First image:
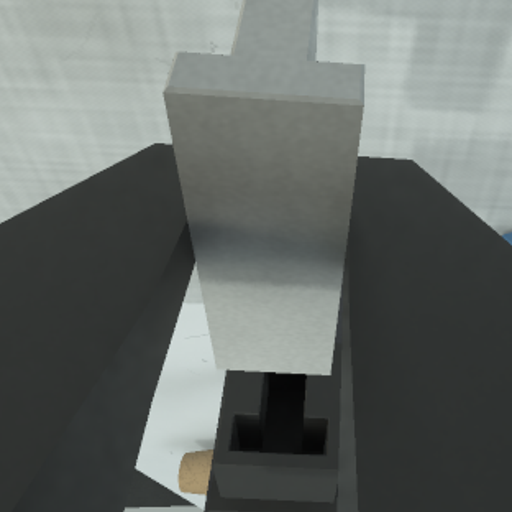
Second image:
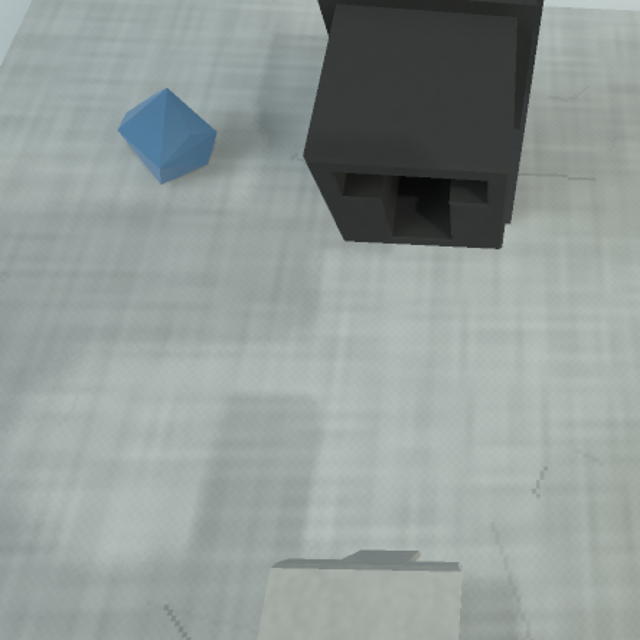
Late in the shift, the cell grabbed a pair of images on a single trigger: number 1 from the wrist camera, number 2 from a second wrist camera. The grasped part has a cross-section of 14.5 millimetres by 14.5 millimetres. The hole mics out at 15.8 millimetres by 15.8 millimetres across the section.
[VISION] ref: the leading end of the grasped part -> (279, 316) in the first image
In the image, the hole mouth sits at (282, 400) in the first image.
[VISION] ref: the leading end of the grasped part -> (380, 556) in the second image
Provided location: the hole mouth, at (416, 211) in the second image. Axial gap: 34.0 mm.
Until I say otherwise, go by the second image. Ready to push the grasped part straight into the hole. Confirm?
Yes. It's lined up and straight, so guide it straight in.
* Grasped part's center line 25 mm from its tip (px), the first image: (278, 218)
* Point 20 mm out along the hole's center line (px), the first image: (282, 354)
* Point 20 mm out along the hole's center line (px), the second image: (396, 392)
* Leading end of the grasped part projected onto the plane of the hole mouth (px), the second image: (419, 210)
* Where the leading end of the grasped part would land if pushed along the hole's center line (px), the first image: (281, 402)
